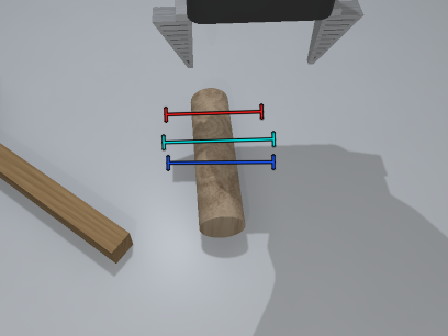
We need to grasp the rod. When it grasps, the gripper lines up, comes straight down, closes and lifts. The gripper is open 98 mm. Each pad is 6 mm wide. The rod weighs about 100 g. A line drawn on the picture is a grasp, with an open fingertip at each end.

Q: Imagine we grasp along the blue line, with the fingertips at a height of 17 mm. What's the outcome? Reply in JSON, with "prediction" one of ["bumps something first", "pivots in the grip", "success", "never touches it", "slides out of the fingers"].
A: {"prediction": "success"}
